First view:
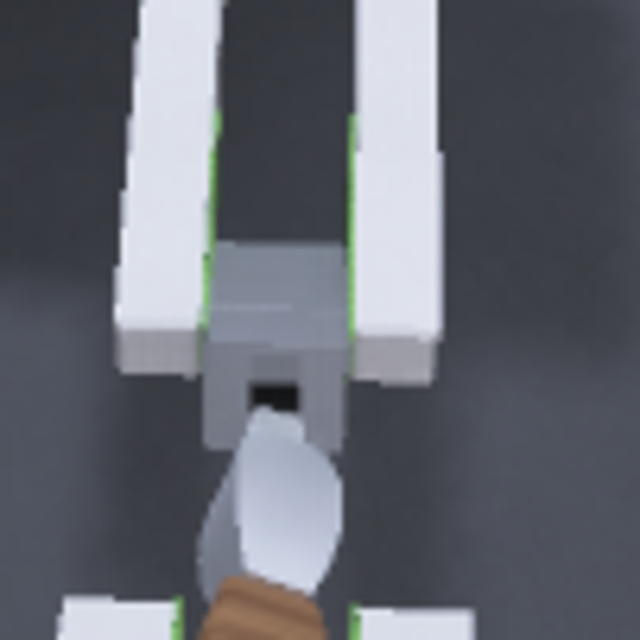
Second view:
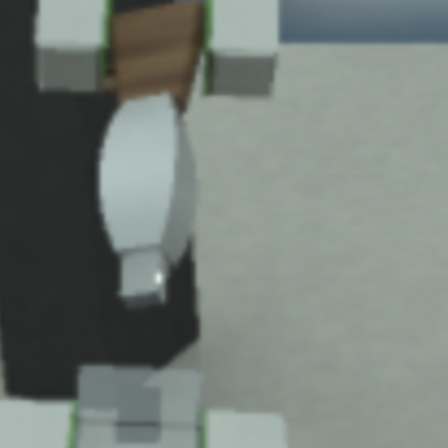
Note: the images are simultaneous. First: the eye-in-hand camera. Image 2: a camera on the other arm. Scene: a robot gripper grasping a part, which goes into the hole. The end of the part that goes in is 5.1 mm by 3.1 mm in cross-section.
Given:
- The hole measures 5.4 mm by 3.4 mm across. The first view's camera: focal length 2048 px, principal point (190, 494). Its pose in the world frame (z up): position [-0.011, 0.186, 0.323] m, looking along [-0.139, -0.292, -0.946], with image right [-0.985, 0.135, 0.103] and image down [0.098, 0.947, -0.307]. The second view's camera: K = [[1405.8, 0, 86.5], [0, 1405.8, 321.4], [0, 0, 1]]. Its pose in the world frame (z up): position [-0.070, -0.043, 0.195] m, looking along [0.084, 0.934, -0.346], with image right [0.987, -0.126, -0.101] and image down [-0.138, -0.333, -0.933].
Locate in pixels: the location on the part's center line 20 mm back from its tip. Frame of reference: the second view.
(150, 171)
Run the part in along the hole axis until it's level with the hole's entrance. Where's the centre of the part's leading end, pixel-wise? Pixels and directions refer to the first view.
(277, 369)
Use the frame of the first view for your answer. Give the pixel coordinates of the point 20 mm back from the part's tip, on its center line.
(269, 539)
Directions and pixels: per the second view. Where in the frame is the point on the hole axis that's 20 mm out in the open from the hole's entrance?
(146, 257)
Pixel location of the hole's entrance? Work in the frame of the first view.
(274, 398)
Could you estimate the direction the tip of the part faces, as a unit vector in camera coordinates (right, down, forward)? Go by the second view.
[-0.07, 0.86, -0.50]
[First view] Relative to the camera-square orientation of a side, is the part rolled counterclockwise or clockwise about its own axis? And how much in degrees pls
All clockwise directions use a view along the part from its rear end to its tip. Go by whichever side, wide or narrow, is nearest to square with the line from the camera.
Unclear from this view: somewhere between 43° clockwise and 8° clockwise. A closer look or another angle would help.
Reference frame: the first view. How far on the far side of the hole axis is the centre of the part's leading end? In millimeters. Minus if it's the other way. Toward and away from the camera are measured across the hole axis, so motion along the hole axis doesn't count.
-3
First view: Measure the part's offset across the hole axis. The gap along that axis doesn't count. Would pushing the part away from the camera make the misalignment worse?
No
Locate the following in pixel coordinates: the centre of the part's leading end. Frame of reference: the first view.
(275, 425)
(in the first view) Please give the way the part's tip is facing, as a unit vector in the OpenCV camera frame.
[0.06, -0.54, 0.84]
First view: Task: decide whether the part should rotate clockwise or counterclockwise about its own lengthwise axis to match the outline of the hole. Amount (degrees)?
Hard to tell from this view: probably between 15° counterclockwise and 51° counterclockwise. I'd look again from closer, or from another side.
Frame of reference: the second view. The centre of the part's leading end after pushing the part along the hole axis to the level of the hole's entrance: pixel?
(138, 379)
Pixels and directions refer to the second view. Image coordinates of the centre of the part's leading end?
(142, 300)
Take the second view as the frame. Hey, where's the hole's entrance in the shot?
(139, 392)
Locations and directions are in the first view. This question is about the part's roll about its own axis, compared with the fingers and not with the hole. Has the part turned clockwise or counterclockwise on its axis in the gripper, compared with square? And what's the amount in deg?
Unclear from this view: probably between 45° clockwise and 10° clockwise. A closer look or another angle would help.
